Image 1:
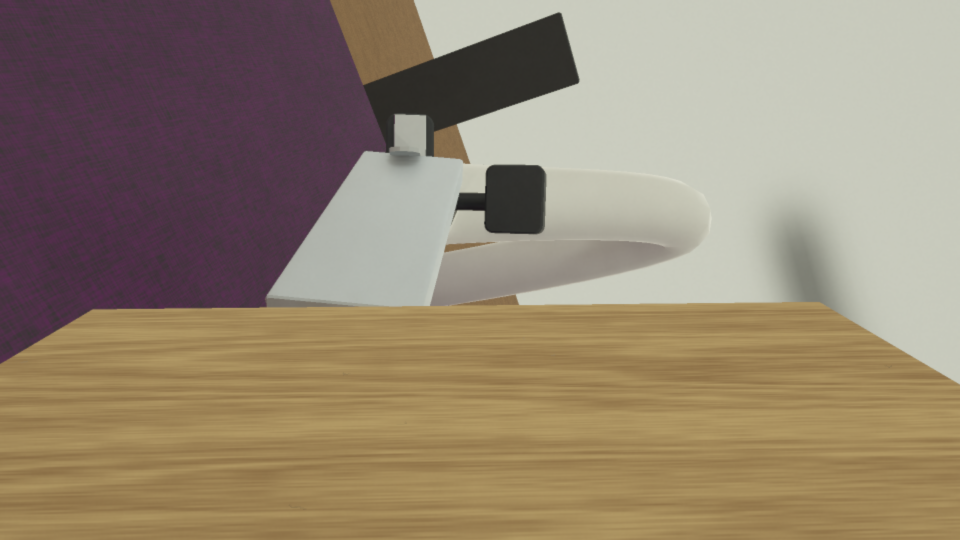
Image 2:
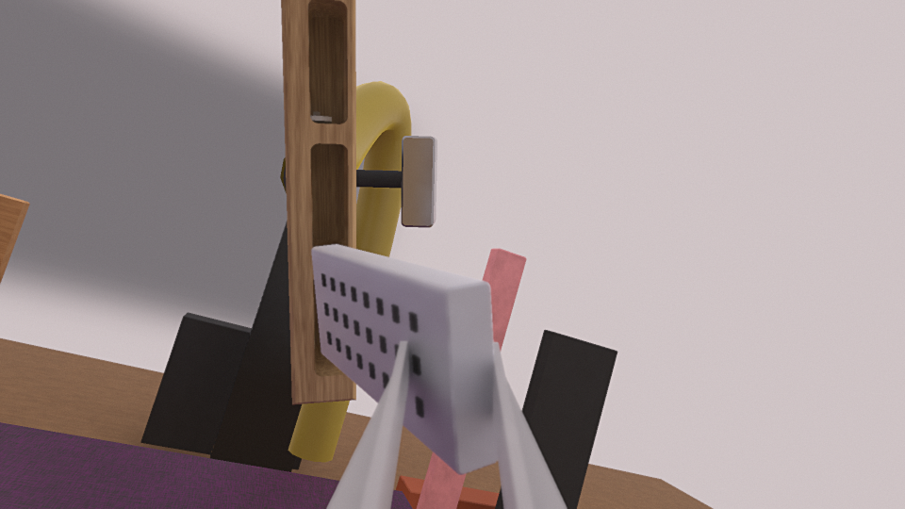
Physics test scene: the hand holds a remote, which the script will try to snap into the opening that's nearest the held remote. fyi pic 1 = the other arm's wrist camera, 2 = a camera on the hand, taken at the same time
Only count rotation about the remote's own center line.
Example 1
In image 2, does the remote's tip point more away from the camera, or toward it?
Away
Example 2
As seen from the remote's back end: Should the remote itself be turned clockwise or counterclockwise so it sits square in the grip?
Clockwise
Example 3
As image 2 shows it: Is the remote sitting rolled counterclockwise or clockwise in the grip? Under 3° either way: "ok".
Counterclockwise
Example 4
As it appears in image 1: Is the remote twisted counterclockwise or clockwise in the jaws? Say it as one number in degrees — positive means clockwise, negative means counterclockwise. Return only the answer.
5
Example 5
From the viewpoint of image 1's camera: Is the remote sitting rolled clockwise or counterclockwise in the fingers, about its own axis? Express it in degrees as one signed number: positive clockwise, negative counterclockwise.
5
